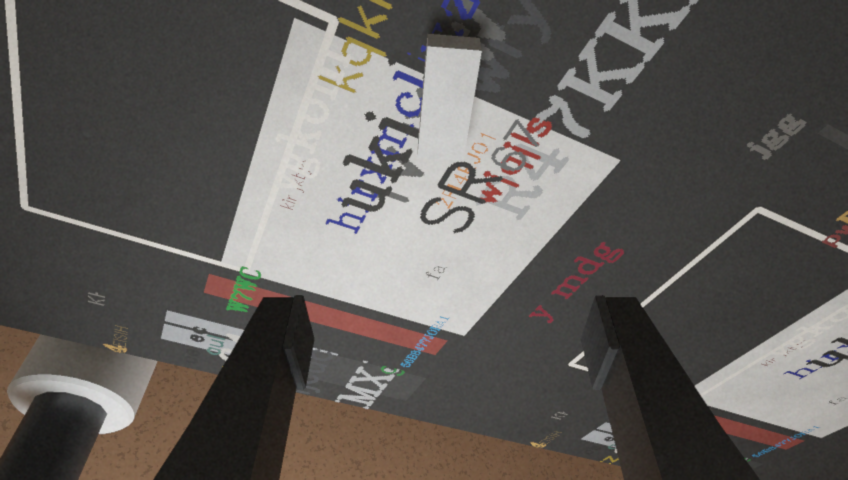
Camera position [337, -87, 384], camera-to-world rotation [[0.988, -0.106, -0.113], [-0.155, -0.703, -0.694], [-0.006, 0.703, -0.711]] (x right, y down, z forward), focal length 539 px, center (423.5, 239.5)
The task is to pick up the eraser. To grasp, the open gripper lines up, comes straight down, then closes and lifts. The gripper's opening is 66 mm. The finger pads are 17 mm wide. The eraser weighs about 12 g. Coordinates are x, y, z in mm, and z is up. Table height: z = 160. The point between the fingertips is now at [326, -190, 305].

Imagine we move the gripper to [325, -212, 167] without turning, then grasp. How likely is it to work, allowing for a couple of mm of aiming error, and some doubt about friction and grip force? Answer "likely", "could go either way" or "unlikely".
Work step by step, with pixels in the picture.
Open fingertips: [369, 100] and [516, 99]
Their height above the table: 7 mm
Way in: clear.
The fingers overlap it by 5 mm from their tips.
Width at the pads: 22 mm
Once gripped, the pads press on it head-on.
Weight: about 12 g
Center of mass: [446, 101], 1 mm horizontally from the middle of where it's gripped
The pads can hold that.
Answer: likely

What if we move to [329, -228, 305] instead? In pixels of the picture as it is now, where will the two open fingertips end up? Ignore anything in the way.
[358, 396] and [588, 397]

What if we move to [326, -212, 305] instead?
[334, 367] and [582, 367]
